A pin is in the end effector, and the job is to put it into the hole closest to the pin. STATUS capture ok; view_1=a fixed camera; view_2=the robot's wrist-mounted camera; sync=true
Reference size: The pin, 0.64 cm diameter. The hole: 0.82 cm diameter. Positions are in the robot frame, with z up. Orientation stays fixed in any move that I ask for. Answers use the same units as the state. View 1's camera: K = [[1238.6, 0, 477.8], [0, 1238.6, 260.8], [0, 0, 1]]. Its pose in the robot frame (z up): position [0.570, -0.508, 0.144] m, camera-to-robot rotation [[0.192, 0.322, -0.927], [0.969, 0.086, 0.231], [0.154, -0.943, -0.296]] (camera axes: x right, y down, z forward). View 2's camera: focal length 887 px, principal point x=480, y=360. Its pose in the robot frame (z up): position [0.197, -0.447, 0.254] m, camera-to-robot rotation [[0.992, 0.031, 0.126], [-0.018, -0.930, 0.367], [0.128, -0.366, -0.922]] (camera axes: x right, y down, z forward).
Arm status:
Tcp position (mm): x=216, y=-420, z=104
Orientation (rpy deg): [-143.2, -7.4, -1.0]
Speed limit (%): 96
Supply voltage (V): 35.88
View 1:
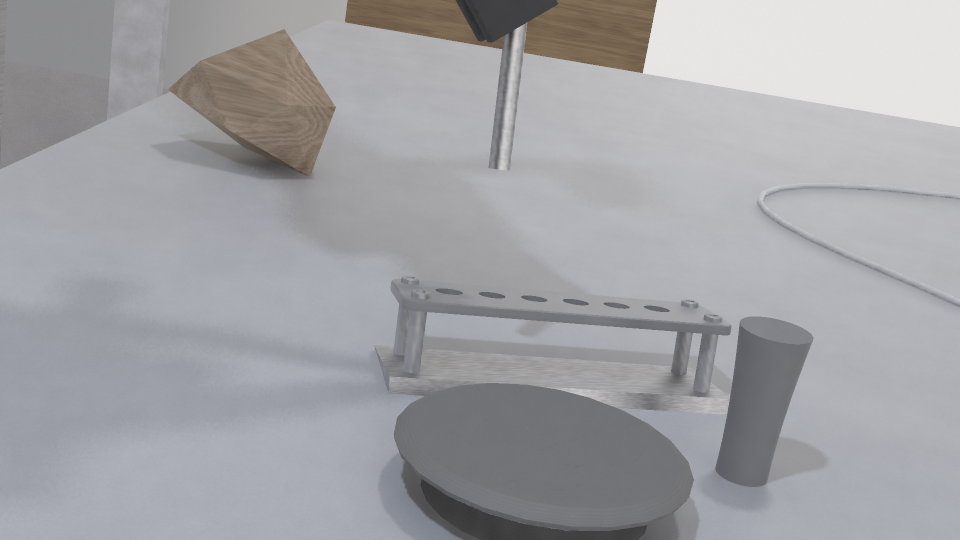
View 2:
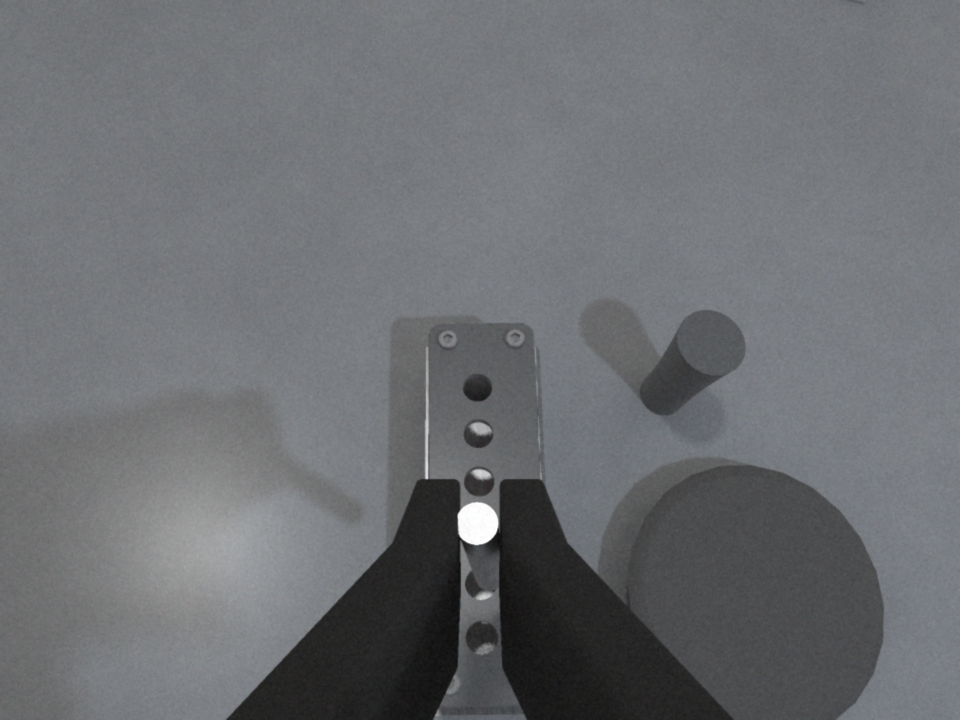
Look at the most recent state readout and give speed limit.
96%
